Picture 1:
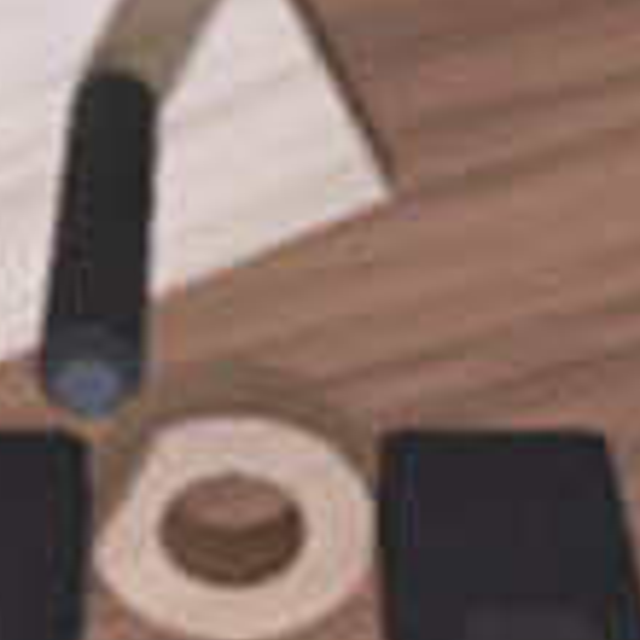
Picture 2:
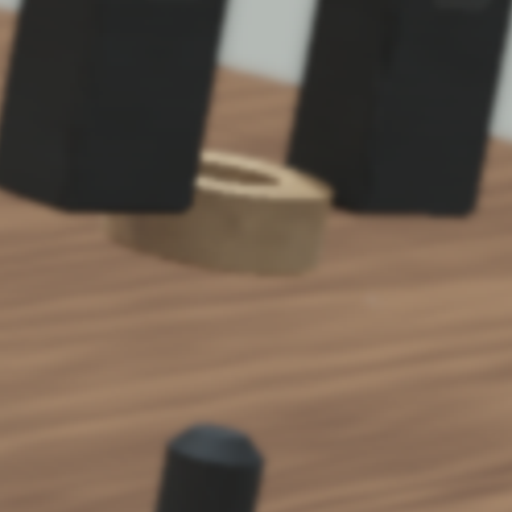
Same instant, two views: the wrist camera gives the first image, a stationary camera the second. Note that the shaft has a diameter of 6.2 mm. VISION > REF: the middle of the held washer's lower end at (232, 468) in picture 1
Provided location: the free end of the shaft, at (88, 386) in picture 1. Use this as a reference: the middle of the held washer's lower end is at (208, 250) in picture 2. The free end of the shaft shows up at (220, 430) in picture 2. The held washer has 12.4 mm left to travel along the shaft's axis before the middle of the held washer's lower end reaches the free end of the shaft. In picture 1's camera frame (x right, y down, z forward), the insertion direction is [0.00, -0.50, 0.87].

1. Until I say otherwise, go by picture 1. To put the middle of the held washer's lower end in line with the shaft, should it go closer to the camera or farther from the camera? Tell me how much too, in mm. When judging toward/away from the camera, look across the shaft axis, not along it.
4 mm farther

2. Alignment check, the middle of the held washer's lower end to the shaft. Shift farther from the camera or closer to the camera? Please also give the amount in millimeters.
4 mm farther

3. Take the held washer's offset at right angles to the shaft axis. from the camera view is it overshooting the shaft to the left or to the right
to the right

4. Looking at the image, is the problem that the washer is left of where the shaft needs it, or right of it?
It's right of it.
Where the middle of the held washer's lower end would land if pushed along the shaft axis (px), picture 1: (232, 326)

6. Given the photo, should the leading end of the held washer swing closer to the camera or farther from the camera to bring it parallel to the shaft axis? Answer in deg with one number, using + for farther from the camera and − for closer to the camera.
0
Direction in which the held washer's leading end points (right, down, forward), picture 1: [0.00, -0.50, 0.87]
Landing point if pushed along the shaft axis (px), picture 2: (172, 450)
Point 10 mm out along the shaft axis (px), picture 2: (249, 273)
